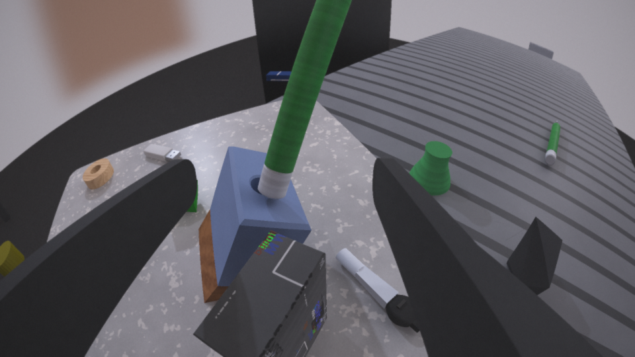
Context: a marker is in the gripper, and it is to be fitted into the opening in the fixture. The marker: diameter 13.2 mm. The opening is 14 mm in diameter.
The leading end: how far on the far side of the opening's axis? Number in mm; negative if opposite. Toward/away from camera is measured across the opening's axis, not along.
-8.0

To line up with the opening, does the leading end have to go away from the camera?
Yes

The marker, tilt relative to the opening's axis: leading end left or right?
Right

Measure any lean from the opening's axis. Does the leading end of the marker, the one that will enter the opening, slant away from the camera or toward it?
toward

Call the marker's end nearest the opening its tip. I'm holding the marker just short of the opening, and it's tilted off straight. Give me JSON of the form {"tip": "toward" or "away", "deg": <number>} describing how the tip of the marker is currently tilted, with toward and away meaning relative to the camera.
{"tip": "toward", "deg": 9}

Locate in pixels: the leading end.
(271, 192)

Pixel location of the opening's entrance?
(264, 185)

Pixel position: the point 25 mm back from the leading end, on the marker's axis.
(286, 142)

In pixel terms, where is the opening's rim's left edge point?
(251, 179)

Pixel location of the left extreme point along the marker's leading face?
(259, 189)

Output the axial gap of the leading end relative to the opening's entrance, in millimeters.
3.2

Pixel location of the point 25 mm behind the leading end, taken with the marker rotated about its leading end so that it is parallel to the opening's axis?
(292, 147)

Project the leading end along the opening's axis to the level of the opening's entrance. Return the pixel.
(268, 198)
